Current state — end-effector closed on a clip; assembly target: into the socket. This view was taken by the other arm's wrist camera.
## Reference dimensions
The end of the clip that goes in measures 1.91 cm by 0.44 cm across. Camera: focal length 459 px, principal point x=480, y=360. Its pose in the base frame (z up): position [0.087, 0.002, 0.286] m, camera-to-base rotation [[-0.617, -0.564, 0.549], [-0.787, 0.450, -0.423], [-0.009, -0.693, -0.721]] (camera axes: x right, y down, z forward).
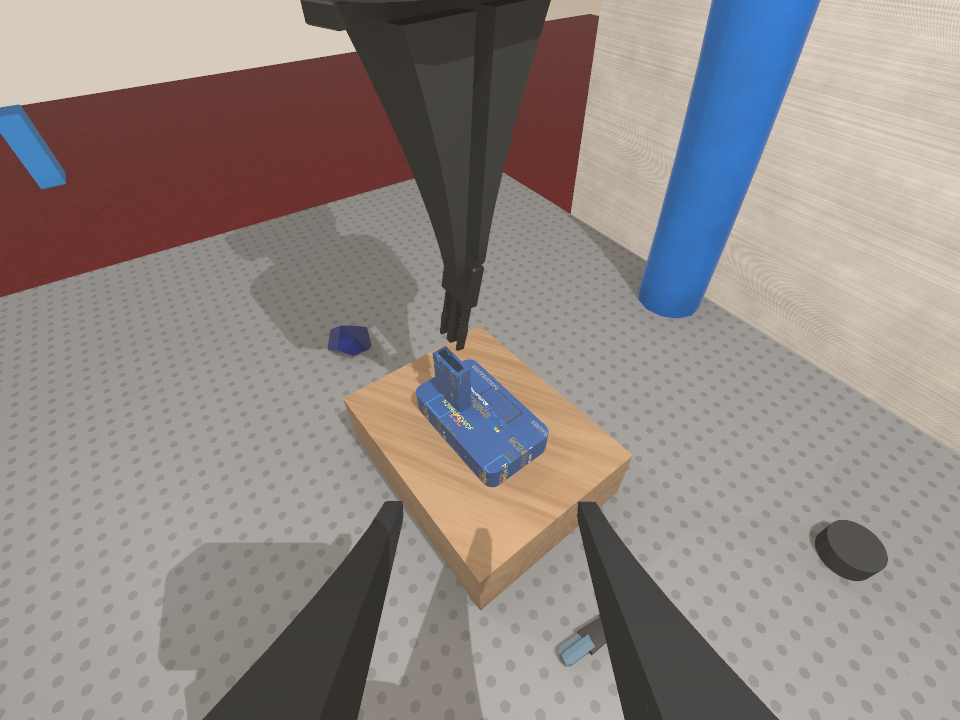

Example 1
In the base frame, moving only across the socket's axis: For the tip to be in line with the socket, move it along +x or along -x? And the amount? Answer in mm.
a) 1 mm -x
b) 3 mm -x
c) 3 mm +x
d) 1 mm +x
c
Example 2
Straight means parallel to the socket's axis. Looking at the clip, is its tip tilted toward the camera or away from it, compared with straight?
toward
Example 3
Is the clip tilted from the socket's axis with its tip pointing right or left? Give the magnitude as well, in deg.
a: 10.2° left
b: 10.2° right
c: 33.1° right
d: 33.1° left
a
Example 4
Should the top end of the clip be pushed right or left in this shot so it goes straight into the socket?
Left.
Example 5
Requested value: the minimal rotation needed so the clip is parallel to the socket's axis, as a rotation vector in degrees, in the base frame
[-10, 3, 0]
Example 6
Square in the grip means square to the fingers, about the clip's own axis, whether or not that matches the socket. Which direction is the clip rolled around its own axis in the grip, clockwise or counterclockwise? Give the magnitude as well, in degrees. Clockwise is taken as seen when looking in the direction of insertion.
Clockwise, 9.2°
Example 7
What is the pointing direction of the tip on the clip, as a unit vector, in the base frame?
[0.05, 0.18, -0.98]
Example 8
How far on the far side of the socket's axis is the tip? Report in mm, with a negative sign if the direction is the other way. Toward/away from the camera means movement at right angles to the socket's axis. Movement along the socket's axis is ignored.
-2
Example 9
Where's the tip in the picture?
x=451, y=340
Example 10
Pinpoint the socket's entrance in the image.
x=451, y=360
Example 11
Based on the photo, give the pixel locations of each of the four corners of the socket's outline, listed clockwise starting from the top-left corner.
x=437, y=352, x=444, y=349, x=464, y=368, x=457, y=372
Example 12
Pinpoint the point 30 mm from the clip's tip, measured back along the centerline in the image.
x=458, y=294
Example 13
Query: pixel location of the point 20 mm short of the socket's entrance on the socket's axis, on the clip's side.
x=449, y=335
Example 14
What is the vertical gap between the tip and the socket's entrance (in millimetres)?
18 mm
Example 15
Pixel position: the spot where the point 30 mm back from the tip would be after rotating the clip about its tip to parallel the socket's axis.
x=448, y=296
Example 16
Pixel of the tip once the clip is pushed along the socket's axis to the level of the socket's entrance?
x=453, y=363
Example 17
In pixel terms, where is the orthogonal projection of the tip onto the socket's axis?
x=449, y=337
